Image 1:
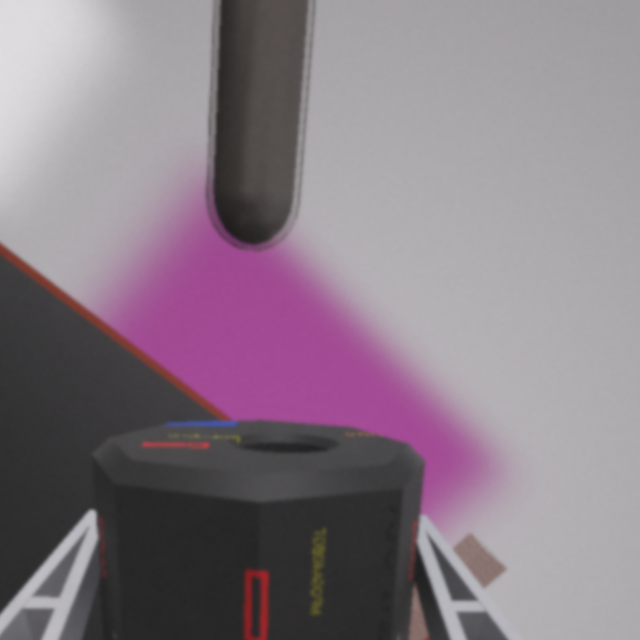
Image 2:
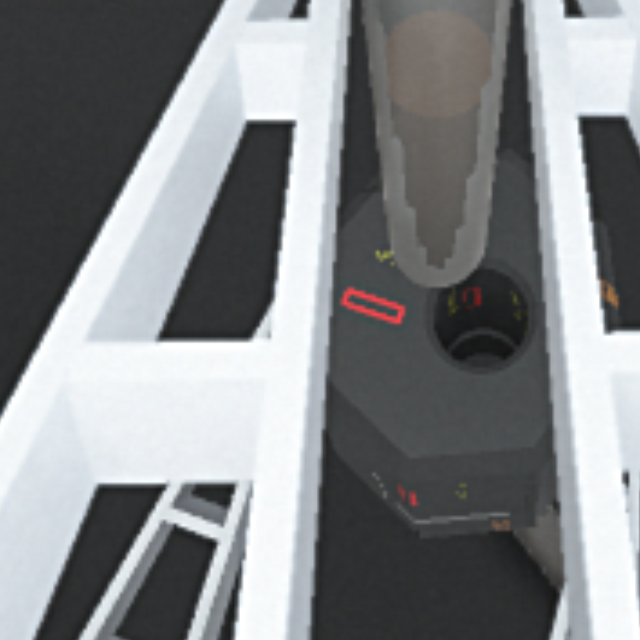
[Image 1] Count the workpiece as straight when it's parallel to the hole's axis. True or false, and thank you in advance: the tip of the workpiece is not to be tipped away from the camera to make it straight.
True
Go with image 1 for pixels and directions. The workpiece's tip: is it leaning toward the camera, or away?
away
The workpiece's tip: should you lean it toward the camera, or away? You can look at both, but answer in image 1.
toward
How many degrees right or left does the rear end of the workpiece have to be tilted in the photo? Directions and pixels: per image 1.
3° left.
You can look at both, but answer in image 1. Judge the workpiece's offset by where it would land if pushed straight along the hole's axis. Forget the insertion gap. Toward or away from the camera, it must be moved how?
Away from the camera
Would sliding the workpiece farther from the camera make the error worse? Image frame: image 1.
No
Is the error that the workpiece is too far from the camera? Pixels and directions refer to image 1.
No
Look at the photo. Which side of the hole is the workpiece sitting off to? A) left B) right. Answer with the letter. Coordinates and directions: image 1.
A
